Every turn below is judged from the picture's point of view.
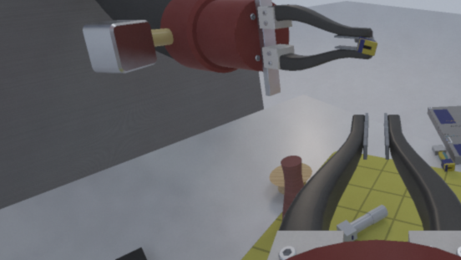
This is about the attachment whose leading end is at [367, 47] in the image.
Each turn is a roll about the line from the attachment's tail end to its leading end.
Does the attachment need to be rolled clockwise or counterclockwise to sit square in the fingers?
Counterclockwise
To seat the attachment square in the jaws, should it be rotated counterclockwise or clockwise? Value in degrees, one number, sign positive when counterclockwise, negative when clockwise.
+16
